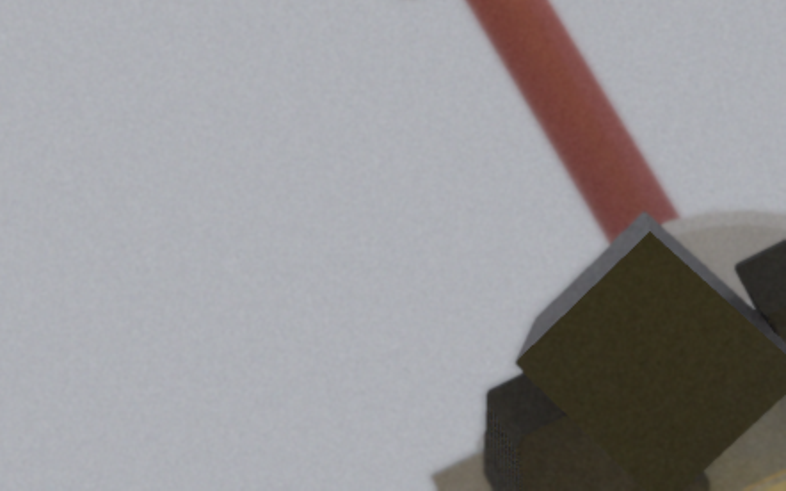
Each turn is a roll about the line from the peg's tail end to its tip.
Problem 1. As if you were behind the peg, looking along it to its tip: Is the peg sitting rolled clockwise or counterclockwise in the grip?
Clockwise

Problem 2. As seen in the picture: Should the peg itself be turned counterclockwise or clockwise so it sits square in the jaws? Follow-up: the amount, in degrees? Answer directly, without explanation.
16 degrees clockwise

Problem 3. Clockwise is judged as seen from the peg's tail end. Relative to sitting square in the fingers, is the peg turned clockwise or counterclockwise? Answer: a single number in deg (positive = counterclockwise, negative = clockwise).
-16

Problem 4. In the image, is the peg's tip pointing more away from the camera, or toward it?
Toward

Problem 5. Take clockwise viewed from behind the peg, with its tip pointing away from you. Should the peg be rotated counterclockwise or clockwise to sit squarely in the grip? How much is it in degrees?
16 degrees counterclockwise
